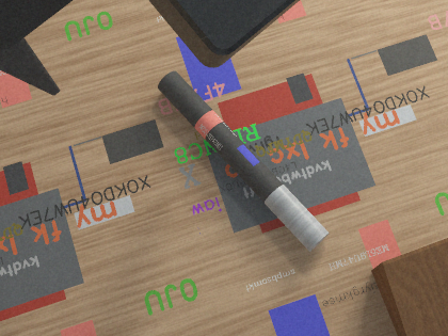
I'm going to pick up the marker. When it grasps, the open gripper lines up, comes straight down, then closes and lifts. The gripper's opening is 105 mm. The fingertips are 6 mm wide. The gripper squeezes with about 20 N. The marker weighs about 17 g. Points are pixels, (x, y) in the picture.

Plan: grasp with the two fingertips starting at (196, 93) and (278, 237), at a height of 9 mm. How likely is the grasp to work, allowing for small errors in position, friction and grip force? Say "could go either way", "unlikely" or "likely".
unlikely
